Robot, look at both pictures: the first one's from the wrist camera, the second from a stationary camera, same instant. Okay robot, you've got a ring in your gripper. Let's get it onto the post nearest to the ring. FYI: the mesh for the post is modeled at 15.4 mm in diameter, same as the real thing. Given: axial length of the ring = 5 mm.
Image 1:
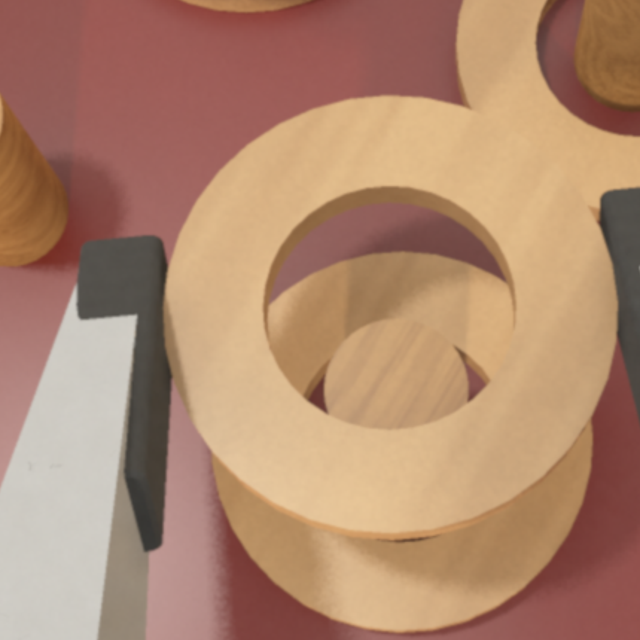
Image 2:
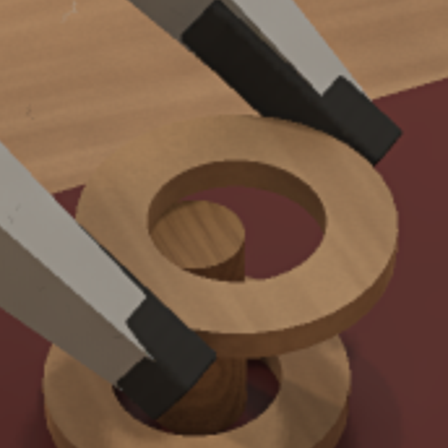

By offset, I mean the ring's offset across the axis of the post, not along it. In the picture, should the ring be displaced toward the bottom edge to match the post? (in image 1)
Yes
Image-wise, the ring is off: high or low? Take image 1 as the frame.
High
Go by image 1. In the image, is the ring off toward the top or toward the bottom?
Top
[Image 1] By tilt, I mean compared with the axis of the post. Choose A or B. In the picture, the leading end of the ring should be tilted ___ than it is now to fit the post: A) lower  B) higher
B
